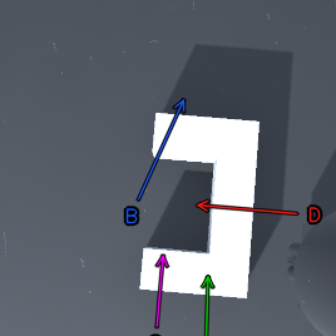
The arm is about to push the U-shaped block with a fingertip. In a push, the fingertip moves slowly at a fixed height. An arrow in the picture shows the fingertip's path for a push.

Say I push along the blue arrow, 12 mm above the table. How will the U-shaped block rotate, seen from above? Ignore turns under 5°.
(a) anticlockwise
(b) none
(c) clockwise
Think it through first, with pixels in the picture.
The push goes from [138, 199] to [183, 100].
In the picture, it goes mostly up.
The center of mass is at [209, 205].
The push's line passes left of the center of mass.
Pushing up, left of the center of mass, turns it clockwise.
Answer: c
